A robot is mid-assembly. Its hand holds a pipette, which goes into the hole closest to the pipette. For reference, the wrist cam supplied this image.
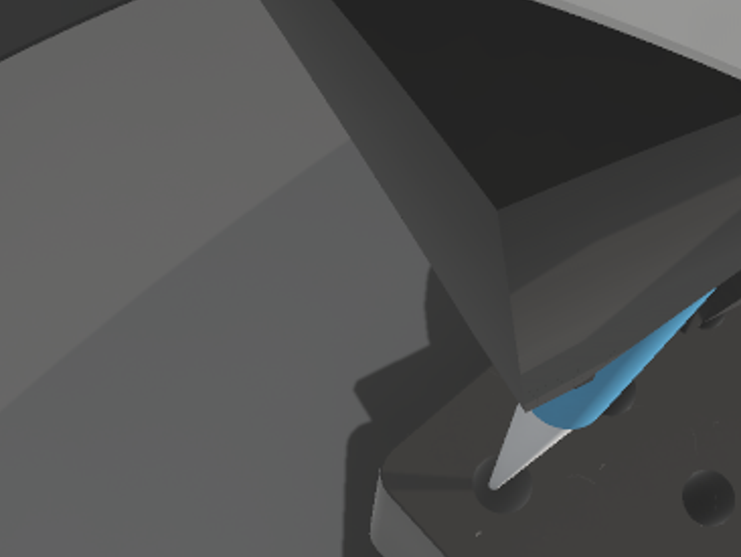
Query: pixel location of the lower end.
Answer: (493, 484)
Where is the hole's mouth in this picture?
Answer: (502, 483)
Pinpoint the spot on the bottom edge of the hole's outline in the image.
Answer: (503, 513)
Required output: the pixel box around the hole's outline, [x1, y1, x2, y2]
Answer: [472, 454, 532, 513]
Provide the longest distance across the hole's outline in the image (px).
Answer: 61 px
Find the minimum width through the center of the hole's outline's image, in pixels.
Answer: 58 px
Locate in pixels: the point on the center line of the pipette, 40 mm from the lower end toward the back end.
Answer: (554, 401)
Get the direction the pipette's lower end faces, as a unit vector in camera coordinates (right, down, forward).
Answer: [-0.10, 0.19, 0.98]
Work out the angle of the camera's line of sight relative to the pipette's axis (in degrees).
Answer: 16 deg
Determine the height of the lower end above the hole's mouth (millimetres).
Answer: 0.1 mm
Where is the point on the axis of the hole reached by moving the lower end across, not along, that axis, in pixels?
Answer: (502, 483)
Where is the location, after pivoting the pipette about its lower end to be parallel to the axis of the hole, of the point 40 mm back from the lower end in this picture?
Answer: (554, 401)
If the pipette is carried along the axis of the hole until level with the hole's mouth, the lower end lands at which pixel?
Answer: (493, 484)
